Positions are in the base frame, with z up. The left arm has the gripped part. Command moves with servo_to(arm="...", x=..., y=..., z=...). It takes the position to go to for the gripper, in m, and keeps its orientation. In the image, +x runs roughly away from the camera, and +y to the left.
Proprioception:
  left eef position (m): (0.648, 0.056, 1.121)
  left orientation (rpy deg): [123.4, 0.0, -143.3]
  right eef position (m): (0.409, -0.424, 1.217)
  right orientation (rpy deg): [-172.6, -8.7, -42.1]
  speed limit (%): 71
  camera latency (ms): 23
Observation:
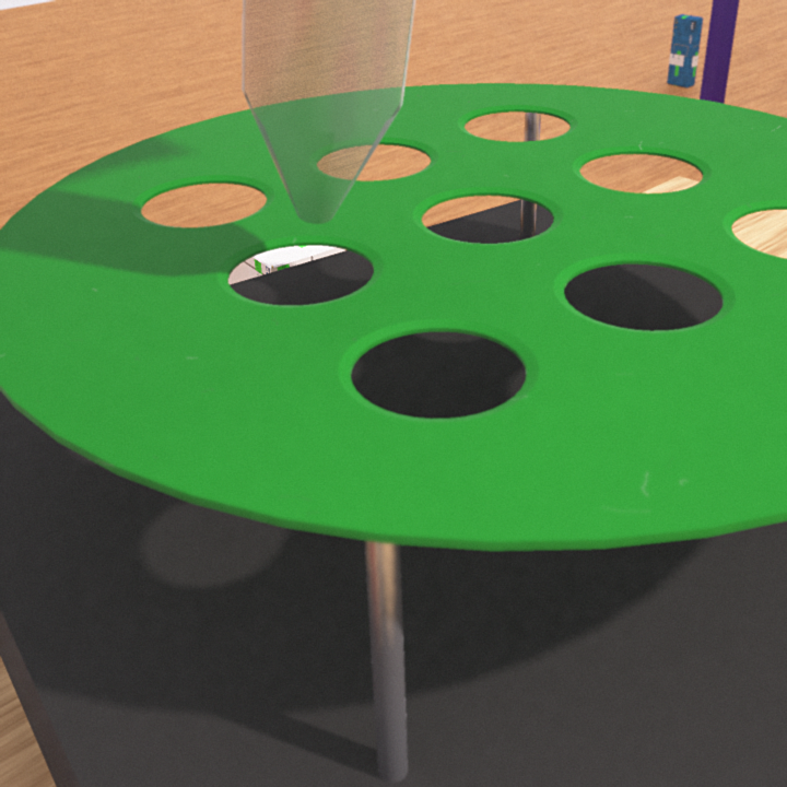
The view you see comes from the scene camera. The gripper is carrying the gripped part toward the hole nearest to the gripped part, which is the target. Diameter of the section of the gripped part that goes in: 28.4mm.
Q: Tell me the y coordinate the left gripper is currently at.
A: 0.056 m
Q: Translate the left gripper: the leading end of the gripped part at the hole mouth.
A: servo_to(arm="left", x=0.650, y=0.060, z=1.109)
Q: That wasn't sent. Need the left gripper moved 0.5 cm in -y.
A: servo_to(arm="left", x=0.648, y=0.051, z=1.121)
